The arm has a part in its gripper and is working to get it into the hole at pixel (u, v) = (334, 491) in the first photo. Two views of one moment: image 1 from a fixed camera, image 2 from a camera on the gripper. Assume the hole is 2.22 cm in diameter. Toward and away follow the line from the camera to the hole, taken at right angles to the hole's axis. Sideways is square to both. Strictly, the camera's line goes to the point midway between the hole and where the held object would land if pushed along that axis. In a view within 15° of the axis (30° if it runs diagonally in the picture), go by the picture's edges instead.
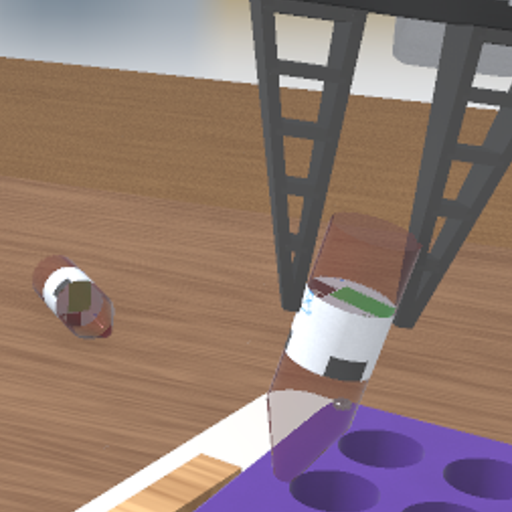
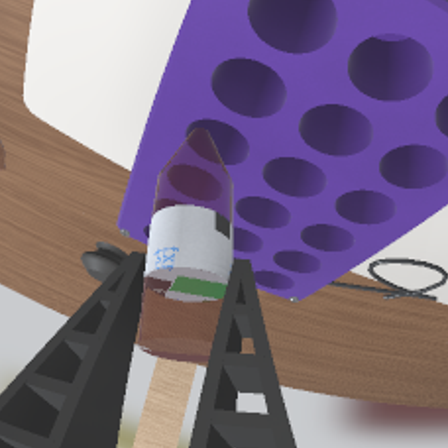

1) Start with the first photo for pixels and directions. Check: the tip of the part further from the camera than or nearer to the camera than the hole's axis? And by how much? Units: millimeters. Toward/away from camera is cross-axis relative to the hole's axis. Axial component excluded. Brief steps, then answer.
The first photo: tip at [283, 476], hole at [334, 491]
The second photo: tip at [200, 133], hole at [248, 89]
Let g be the gap along the axis, d the offset away from the first photo's camera, and s the offset to the right in the first photo
s ≈ -12.3 mm
In the first photo it looks 2.0 mm out along the axis: 0.88 g + 0.47 d + 0.01 s = 2.0
In the second photo it looks 17.0 mm out along the axis: 0.7 g - 0.68 d - 0.19 s = 17.0
Solving: g = 9.0 mm, d = -12.3 mm
Final answer: nearer, 12.3 mm
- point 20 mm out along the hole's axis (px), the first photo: [343, 417]
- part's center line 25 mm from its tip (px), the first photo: [318, 384]
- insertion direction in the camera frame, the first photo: [0.00, 0.89, 0.46]
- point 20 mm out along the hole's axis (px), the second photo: [228, 142]
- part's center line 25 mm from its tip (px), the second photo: [193, 205]
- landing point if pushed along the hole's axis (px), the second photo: [209, 112]
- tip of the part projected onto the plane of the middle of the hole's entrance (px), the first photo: [280, 509]
